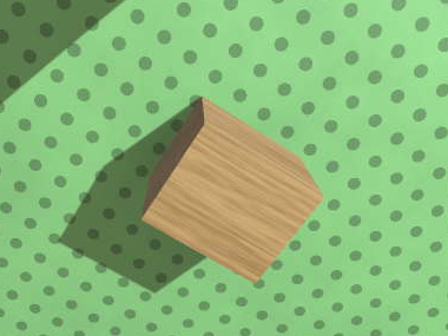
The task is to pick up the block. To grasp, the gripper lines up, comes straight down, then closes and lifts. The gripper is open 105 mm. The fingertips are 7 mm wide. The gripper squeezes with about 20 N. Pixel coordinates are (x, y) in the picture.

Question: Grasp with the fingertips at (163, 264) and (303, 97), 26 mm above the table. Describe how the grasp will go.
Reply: It's held firmly, and lifts cleanly.
